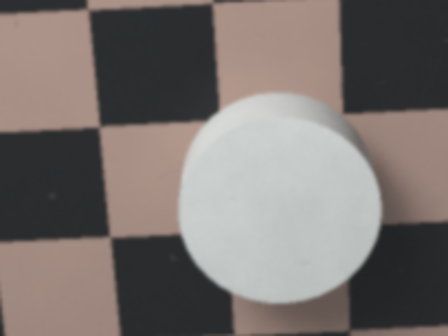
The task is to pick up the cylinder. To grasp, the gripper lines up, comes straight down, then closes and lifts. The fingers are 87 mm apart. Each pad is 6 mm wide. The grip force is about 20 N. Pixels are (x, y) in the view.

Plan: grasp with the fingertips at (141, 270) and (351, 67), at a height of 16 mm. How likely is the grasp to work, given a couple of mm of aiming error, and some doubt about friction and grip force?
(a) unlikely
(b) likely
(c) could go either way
c
